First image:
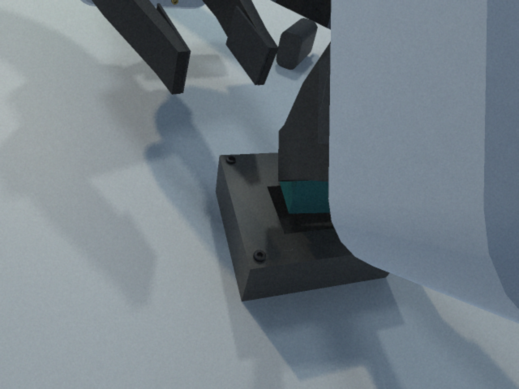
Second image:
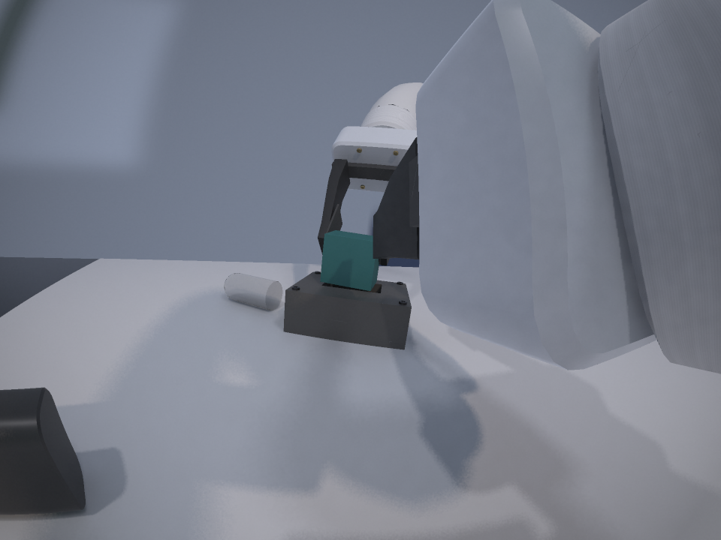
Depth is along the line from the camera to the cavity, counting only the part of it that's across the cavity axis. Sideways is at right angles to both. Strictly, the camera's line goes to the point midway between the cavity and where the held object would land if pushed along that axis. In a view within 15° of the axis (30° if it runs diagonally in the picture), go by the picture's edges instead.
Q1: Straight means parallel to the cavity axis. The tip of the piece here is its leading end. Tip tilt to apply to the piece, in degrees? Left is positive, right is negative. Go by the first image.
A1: +4°
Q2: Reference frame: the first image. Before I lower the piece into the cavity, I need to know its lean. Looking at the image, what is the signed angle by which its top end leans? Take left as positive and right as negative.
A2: 4°
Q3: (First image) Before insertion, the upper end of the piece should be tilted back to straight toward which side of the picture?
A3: Right
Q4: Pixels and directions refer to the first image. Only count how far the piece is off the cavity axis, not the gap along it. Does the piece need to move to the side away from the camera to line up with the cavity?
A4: No
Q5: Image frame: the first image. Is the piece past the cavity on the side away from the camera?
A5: Yes
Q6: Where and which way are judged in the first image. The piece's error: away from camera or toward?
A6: Away from the camera.
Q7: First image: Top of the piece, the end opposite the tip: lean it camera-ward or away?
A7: Camera-ward
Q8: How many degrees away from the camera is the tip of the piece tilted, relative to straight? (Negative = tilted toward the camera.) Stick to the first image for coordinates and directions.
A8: -3°
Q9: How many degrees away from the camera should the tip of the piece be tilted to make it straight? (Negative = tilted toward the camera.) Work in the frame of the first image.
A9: 3°
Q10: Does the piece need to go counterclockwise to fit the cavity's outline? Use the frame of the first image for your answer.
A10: Yes
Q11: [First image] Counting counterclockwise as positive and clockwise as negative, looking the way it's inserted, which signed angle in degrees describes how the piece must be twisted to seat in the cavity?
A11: 7°
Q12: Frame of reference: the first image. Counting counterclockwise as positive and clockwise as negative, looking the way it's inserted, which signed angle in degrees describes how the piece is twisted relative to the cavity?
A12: -7°
